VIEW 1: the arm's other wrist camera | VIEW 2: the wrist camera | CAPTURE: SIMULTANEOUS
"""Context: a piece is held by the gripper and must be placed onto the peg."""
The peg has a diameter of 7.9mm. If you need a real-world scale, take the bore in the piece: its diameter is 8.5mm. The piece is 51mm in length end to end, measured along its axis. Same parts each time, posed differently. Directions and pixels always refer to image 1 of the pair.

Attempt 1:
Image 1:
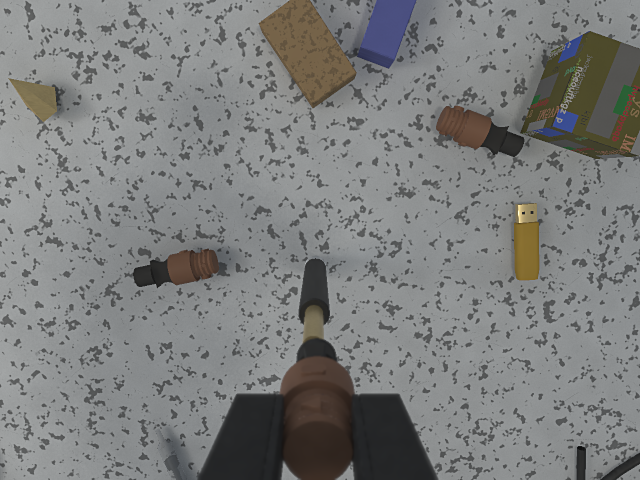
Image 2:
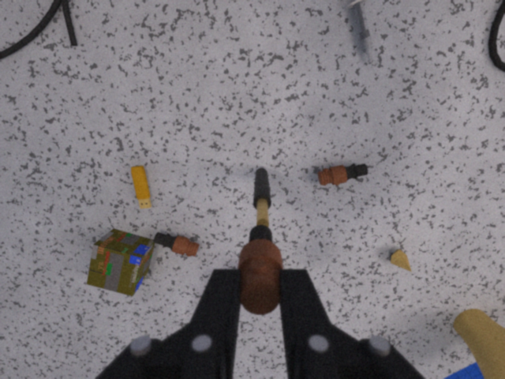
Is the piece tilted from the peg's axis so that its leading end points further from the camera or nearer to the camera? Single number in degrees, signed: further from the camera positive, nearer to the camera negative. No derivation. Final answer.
0
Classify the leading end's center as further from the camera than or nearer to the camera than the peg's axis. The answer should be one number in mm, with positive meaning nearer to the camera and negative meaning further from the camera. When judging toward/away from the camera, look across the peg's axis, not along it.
1
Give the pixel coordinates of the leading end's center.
(316, 356)

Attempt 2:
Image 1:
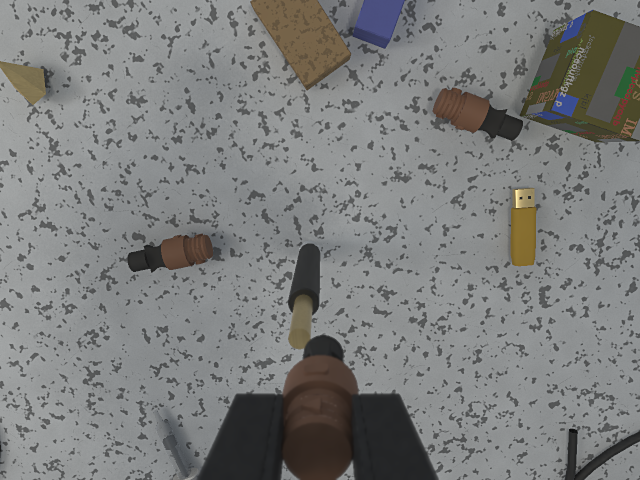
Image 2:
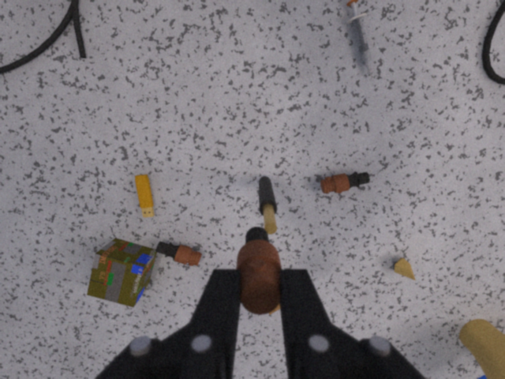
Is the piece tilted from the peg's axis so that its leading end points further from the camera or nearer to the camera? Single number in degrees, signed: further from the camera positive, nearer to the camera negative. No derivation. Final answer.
1
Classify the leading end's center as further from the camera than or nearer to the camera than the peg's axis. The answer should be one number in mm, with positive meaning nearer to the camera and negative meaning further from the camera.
1
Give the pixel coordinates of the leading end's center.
(323, 353)

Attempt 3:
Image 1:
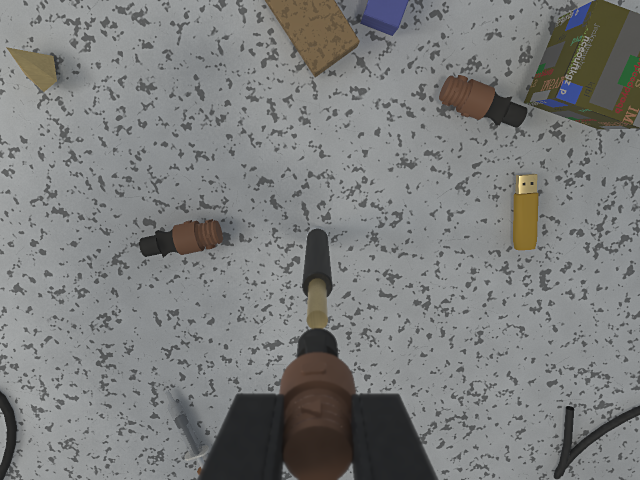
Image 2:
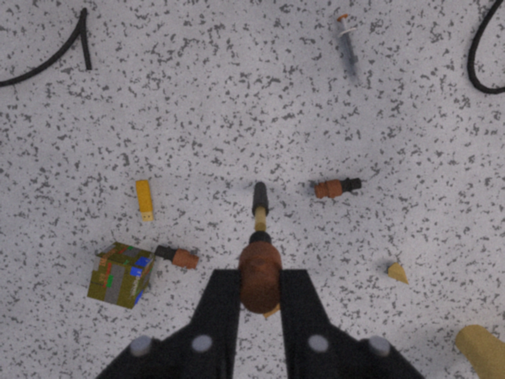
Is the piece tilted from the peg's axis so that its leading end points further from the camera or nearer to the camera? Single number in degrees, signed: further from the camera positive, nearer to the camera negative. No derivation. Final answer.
0
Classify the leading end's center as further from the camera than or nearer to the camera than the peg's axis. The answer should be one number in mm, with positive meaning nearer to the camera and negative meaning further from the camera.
0
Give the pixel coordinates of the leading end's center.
(317, 345)

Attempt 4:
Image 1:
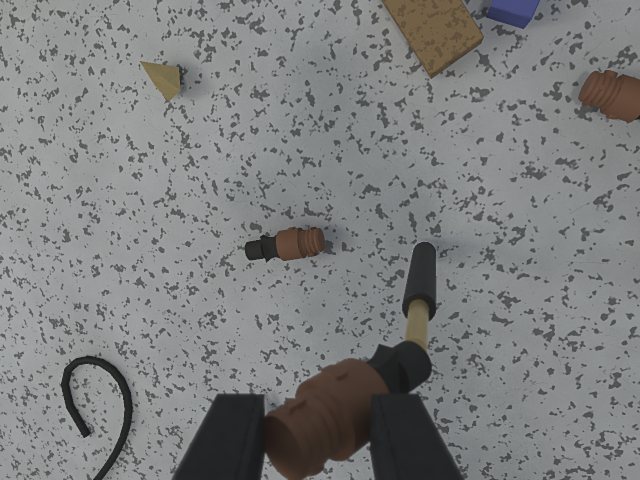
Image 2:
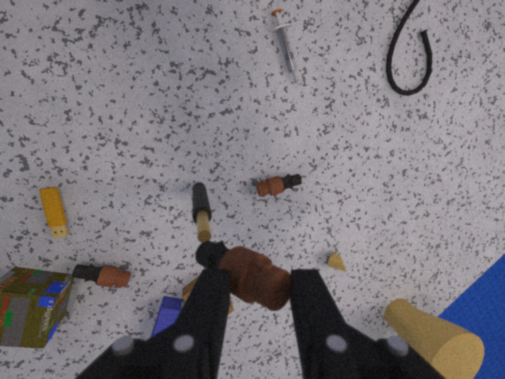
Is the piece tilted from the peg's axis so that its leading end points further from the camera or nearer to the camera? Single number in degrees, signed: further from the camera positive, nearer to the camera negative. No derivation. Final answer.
-4
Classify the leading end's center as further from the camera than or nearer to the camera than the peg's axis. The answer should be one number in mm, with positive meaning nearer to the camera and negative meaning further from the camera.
3
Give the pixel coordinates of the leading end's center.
(413, 361)
